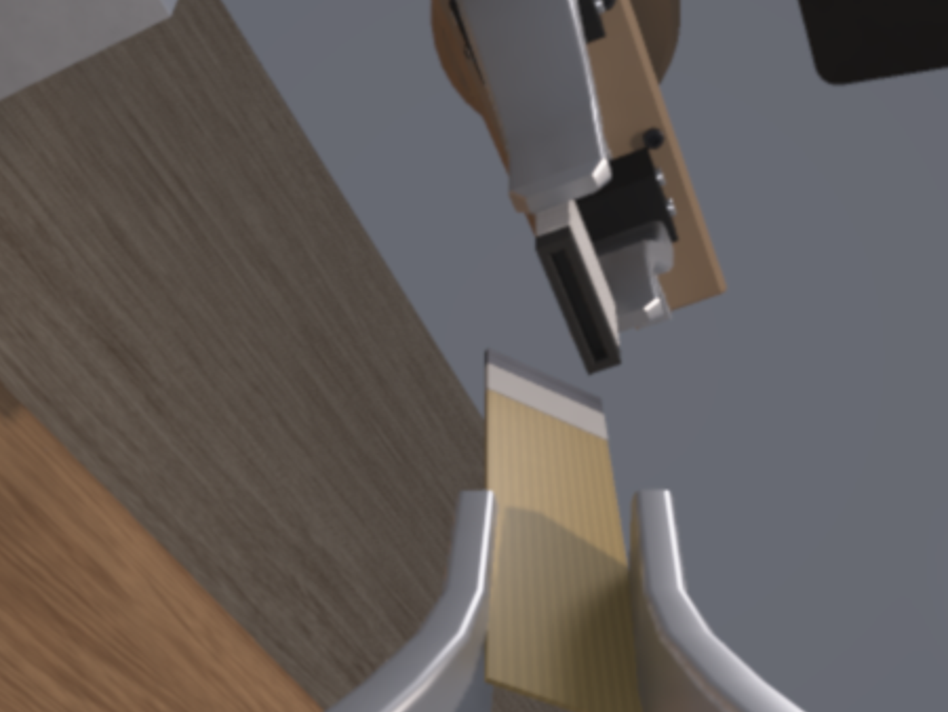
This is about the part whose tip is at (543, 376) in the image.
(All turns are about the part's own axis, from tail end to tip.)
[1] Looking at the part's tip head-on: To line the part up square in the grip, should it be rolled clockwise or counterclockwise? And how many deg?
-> Clockwise, 29.7°
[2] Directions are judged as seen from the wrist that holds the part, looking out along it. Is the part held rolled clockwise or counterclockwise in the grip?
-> Clockwise
